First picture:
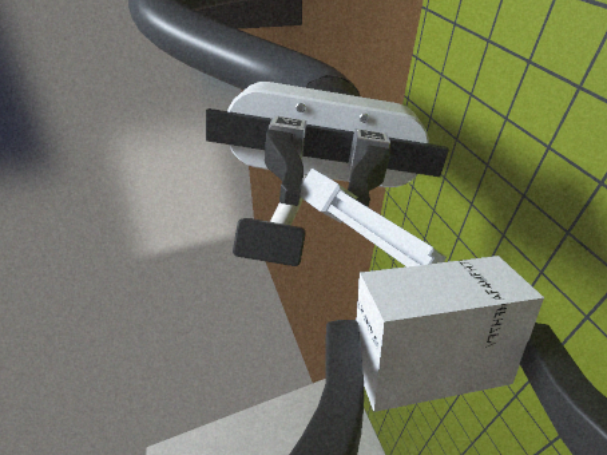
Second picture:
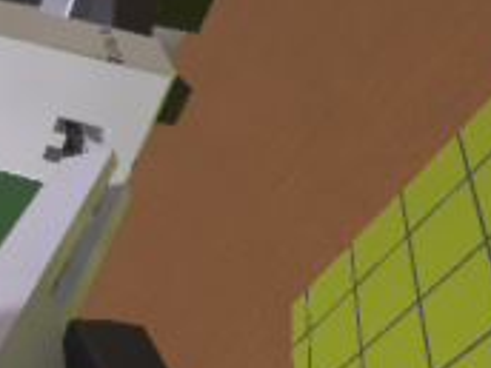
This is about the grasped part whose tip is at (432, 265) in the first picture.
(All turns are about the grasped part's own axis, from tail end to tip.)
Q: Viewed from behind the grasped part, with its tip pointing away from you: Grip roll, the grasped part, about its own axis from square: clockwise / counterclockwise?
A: Counterclockwise
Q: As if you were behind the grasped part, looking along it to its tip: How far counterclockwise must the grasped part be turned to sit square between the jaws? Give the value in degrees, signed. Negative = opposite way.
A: -29
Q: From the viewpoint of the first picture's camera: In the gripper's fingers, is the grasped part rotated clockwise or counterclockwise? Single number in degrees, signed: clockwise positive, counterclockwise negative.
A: +29
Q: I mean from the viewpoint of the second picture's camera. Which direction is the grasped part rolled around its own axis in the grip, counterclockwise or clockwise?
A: Counterclockwise
